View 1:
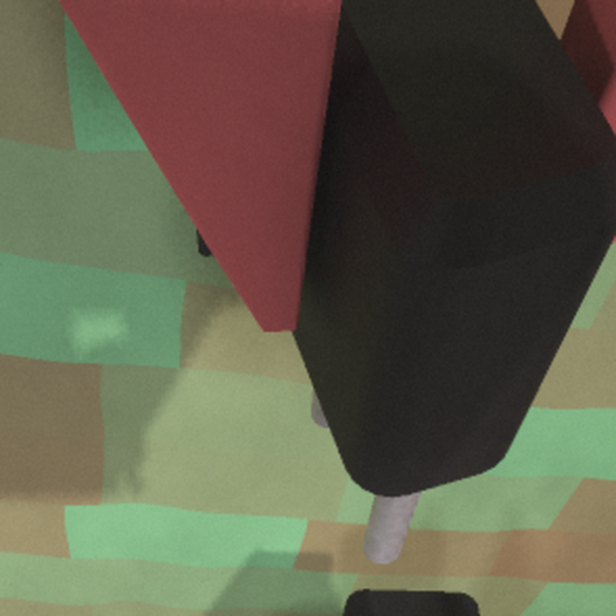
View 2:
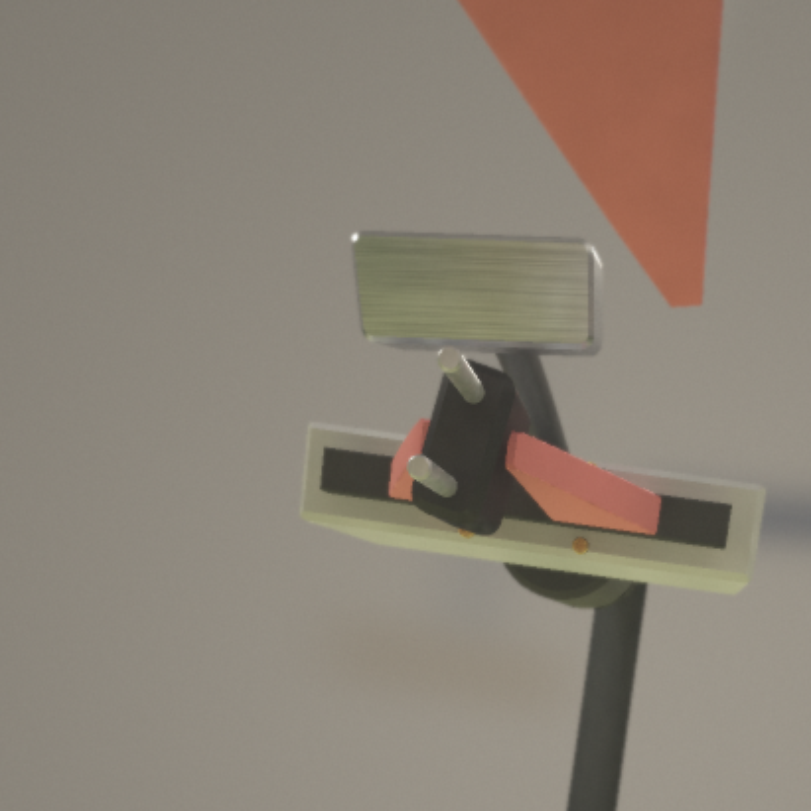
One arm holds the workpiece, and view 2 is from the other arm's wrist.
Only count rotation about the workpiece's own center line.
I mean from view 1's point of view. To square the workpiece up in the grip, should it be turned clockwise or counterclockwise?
clockwise
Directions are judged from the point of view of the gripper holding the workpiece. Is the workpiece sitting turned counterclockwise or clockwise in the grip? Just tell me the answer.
counterclockwise
